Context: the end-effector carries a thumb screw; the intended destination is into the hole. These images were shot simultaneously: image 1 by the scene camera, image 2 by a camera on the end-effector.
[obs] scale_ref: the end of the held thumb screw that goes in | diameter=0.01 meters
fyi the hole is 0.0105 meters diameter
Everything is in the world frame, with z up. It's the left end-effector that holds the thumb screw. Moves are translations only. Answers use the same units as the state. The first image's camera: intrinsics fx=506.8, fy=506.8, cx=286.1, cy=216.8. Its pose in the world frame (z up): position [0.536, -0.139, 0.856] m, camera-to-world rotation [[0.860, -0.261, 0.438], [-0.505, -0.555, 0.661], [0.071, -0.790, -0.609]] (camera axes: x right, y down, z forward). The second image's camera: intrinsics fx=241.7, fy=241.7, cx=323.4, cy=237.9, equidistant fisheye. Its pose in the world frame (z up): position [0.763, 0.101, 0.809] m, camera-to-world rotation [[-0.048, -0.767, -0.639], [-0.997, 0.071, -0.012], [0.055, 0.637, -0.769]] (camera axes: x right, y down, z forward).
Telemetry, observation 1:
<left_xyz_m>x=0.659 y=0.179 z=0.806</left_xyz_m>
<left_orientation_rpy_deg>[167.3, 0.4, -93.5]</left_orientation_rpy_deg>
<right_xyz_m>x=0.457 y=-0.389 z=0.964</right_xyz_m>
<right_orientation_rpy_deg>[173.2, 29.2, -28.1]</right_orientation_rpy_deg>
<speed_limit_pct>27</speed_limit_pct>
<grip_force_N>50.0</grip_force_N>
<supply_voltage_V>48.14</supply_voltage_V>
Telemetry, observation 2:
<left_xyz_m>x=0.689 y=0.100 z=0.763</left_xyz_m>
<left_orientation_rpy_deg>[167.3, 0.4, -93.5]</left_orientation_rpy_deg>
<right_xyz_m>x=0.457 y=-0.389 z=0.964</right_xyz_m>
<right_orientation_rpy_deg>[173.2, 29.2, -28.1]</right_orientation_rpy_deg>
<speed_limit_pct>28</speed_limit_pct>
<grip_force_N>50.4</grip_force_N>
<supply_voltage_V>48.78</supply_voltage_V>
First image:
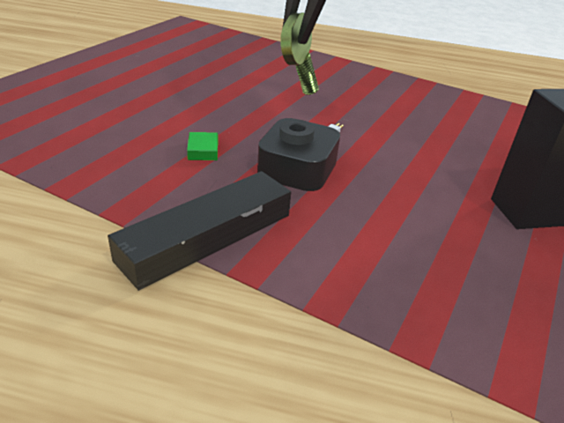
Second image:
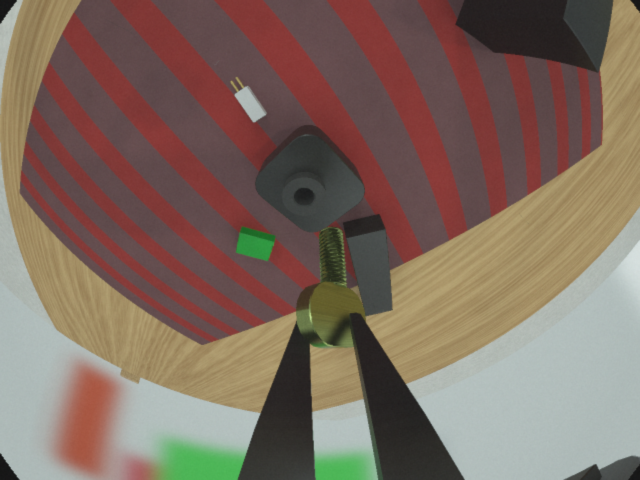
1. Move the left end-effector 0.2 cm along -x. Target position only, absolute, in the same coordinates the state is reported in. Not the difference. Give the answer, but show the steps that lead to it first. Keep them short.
Now at x=0.689 y=0.100 z=0.763
Move by x=-0.002 y=0.000 z=0.000
x: 0.689 - 0.002 = 0.687
y: 0.100 + 0.000 = 0.100
z: 0.763 + 0.000 = 0.763
Answer: x=0.687 y=0.100 z=0.763
